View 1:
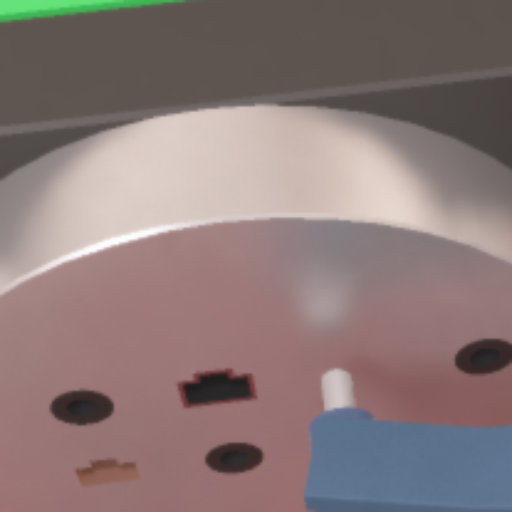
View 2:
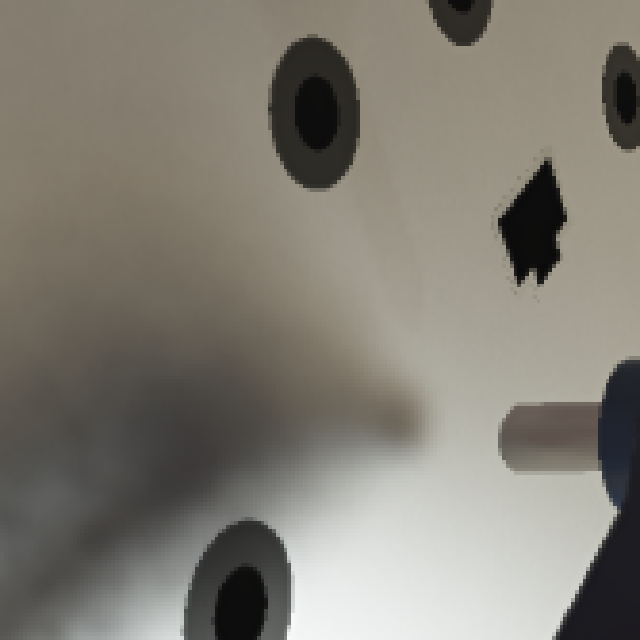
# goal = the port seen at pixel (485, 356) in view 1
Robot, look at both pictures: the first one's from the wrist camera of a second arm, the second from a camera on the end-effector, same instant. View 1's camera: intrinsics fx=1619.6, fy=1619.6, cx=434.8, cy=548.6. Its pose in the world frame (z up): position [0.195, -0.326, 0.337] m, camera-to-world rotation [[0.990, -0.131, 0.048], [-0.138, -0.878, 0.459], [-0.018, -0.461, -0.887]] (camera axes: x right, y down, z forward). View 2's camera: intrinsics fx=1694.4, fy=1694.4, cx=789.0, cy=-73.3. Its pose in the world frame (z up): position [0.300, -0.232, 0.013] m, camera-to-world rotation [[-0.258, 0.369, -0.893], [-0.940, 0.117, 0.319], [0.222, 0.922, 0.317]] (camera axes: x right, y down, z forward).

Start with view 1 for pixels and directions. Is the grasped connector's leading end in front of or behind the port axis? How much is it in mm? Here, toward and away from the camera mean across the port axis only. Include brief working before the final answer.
View 1: tip at x=335, y=375, port at x=485, y=356
View 2: tip at x=509, y=438, port at x=240, y=611
Let g be the gap along the axis, d the offset away from view 1's camera, and s the offset to the right in view 1
s ≈ -27.8 mm
In view 1 it looks -1.8 mm out along the axis: 0.83 g + 0.55 d + 0.03 s = -1.8
In view 2 it looks 19.7 mm out along the axis: 0.8 g - 0.43 d - 0.41 s = 19.7
Solving: g = 5.2 mm, d = -9.6 mm
Answer: In front, 9.6 mm
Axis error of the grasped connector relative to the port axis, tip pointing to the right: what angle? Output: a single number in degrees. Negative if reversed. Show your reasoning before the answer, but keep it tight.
Tip at x=335, y=375
10 mm back along its center line: x=341, y=421
If it were straight, that would be at x=341, y=421
The difference has a component of 0.0 px to the left
At about 5.6 px/mm, that's 0.0 / 5.6 = 0.0 mm
Its tail end leans asin(0.0 / 10) = 0° that way
Answer: 0
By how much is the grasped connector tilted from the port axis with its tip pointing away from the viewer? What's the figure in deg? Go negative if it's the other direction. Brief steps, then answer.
If it were straight, the grasped connector would be seen about 56° from end-on
It's seen about 56° from end-on
Its tail end leans 56 - 56 = 0°
Answer: 0
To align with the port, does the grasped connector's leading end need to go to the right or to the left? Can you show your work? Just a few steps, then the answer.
Tip at x=335, y=375, port at x=485, y=356
Gap along the axis ≈ 5.1 mm
Pushed straight in, it lands at x=332, y=351
Its miss has a component of 149.8 px to the left
Scale that way ≈ 5.39 px/mm
Offset = 149.8 / 5.39 = 27.8 mm
Answer: Right
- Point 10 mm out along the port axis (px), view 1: x=493, y=401
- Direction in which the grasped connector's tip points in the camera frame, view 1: [-0.14, -0.88, 0.46]
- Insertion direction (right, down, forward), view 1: [-0.14, -0.88, 0.46]
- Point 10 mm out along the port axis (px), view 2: x=368, y=612
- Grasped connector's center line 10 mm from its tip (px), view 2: x=619, y=436
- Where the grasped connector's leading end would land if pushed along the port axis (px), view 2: x=455, y=439
